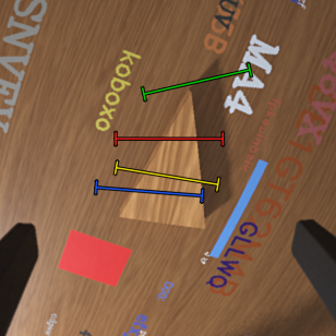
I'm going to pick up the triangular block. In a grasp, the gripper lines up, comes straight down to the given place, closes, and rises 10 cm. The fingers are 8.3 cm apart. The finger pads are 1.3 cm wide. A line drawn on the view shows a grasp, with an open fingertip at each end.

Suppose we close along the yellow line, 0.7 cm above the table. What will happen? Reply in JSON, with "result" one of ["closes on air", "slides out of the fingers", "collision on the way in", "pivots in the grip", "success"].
{"result": "success"}
